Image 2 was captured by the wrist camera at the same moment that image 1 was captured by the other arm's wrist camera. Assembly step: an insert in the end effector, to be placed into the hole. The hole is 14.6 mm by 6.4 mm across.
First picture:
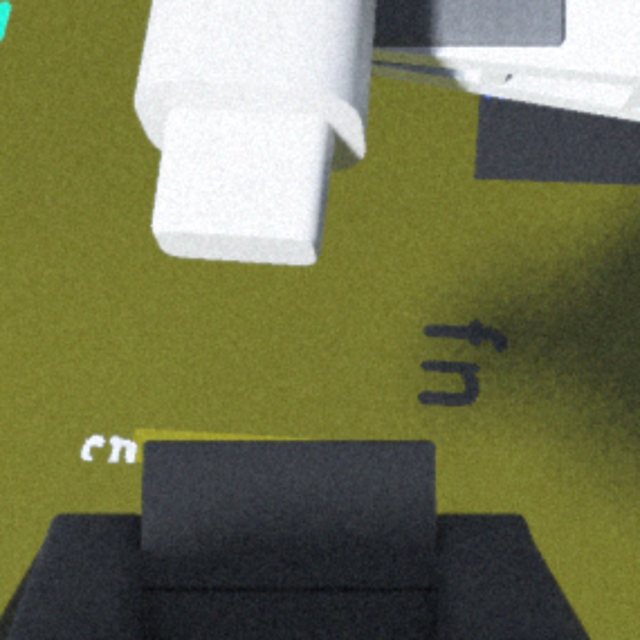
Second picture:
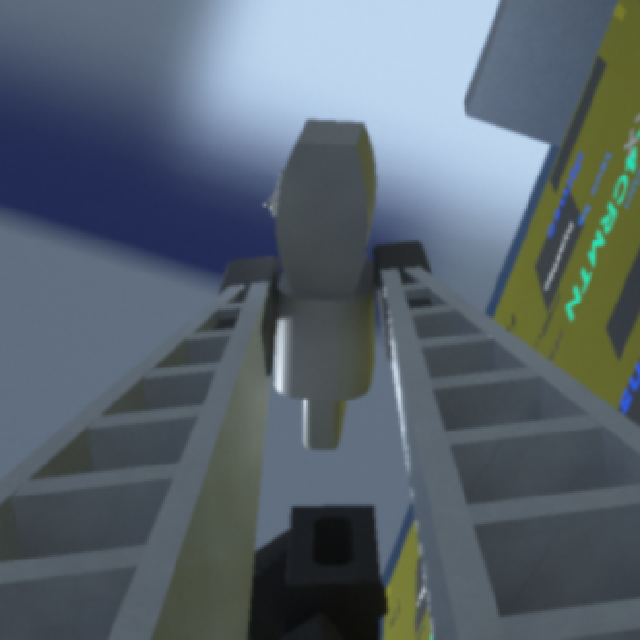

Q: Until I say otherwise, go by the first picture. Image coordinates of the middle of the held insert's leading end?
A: [235, 248]
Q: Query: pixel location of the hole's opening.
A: [288, 461]
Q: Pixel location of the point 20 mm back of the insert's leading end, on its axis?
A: [264, 28]
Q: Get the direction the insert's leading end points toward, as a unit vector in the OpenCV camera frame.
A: [-0.12, 0.98, -0.14]
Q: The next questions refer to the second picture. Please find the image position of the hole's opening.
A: [333, 540]
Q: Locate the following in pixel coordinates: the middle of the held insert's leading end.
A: [325, 426]
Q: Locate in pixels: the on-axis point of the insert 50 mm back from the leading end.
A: [330, 136]
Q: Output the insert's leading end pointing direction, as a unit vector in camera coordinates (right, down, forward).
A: [-0.05, 0.95, 0.32]
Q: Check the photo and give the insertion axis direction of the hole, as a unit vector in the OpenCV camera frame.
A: [-0.04, 0.98, 0.20]
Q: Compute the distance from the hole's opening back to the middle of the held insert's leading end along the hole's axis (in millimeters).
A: 18.0 mm
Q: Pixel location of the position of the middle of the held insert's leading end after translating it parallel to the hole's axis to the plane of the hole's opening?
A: [323, 525]
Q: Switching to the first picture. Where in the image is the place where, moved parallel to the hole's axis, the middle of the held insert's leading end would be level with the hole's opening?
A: [234, 456]
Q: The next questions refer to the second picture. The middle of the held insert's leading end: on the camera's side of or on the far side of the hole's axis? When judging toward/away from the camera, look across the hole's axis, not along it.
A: far side
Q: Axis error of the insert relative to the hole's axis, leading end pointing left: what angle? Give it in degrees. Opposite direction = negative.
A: 0.1
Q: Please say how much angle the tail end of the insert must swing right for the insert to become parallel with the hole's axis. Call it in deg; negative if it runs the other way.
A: -0.1
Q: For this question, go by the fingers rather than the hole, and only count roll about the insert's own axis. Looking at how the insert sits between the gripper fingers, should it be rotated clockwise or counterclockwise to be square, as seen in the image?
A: Counterclockwise
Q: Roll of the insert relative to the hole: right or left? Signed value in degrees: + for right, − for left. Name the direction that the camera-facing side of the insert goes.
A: -6.8
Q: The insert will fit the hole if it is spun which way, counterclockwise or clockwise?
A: counterclockwise
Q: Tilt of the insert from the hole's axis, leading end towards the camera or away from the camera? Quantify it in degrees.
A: away, 6.8°
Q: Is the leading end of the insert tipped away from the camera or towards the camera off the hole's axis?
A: away
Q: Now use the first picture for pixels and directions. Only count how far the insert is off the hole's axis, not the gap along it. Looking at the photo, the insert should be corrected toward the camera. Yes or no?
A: No
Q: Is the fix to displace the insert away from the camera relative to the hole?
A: Yes
